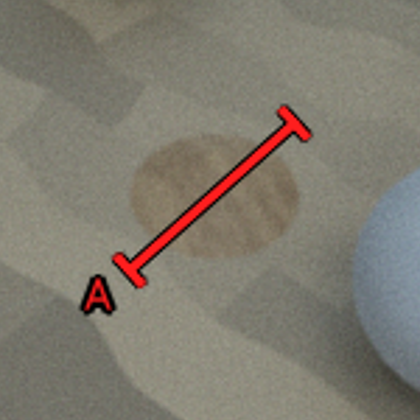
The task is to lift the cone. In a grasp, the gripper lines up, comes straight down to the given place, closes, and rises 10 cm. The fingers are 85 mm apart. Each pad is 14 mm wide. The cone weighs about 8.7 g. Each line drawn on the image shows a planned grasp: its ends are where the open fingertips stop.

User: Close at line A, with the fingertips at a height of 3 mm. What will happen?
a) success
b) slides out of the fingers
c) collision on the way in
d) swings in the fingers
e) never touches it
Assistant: b
